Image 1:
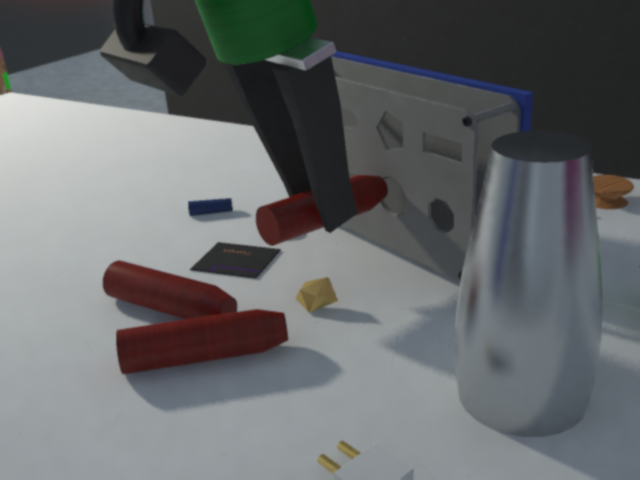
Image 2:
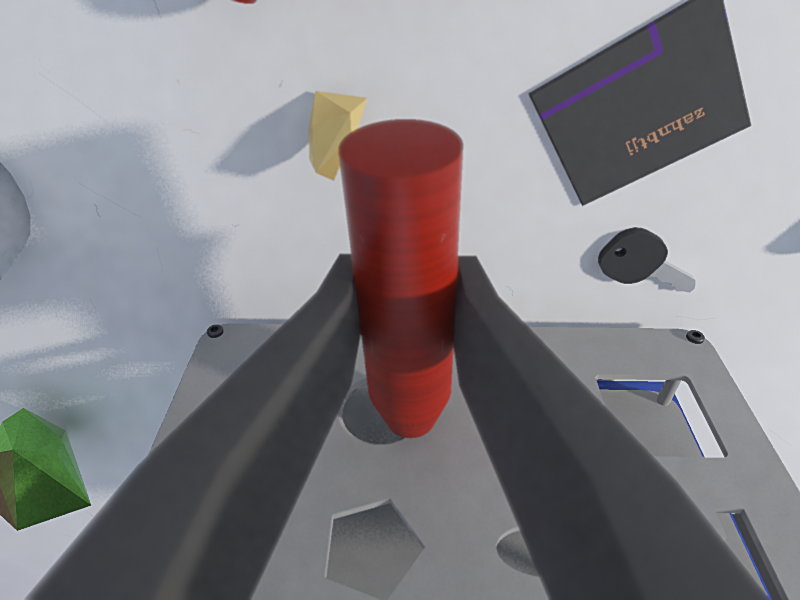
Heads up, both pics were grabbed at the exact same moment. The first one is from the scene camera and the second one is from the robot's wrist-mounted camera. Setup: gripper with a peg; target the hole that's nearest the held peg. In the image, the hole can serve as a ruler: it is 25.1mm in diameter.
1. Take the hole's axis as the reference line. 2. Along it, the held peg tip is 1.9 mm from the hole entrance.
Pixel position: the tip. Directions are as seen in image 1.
[379, 187]
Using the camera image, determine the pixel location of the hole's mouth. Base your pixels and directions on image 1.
[391, 196]
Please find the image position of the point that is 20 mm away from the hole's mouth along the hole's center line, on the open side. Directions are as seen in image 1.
[368, 205]
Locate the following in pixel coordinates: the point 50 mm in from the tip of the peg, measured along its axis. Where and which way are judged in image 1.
[321, 207]
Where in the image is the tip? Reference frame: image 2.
[410, 415]
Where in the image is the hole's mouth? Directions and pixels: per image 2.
[380, 408]
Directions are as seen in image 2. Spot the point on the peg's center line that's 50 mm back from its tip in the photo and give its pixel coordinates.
[406, 299]
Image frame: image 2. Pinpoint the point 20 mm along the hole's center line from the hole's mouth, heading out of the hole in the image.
[378, 366]
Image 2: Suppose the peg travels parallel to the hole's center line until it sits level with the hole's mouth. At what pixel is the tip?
[410, 419]
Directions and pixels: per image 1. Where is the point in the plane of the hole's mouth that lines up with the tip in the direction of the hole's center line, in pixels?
[381, 186]
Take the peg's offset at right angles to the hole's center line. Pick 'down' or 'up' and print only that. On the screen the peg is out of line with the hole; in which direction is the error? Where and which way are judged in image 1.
up
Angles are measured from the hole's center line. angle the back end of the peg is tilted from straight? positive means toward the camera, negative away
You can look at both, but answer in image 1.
+2°
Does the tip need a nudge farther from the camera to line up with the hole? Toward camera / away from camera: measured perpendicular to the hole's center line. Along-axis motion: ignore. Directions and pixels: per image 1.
no
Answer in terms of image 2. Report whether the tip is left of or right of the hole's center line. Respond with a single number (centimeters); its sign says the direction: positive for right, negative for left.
0.96
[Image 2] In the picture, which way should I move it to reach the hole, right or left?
left
